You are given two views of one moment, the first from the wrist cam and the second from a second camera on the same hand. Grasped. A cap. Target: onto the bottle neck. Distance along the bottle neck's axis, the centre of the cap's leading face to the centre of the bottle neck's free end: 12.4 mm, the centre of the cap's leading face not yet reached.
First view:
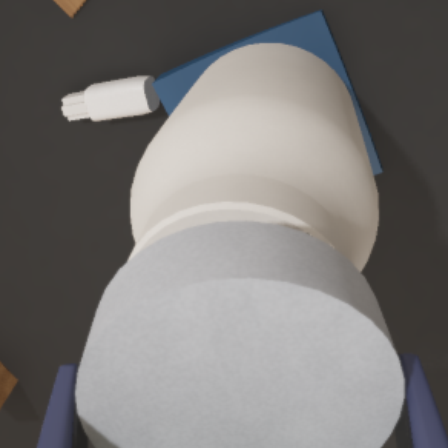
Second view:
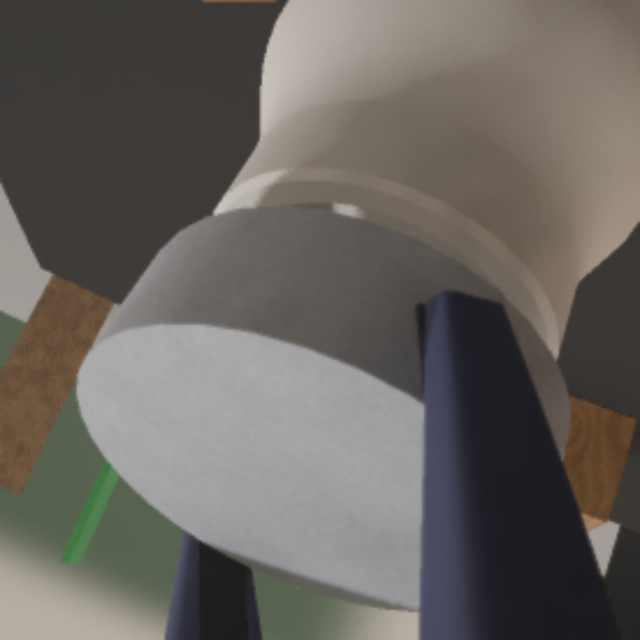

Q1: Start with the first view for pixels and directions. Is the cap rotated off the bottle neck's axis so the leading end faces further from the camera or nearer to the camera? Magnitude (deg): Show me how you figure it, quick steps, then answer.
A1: Leading end at [238, 350]
10 mm back along its center line: [239, 386]
If it were straight, that would be at [233, 387]
The difference has a component of 1.9 px nearer to the camera
At about 3.62 px/mm, that's 1.9 / 3.62 = 0.5 mm
Its tail end leans asin(0.5 / 10) = 3° that way, so its leading end points further from the camera
Answer: 3° further
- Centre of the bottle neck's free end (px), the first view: [236, 311]
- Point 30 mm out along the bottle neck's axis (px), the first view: [219, 418]
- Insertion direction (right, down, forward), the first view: [0.04, -0.64, 0.77]
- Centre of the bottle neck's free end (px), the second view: [372, 313]
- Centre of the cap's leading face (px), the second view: [345, 383]
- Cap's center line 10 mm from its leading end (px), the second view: [318, 445]
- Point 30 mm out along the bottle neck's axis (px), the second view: [286, 504]
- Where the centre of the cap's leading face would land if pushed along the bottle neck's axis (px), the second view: [379, 309]
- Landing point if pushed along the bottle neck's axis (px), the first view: [244, 311]
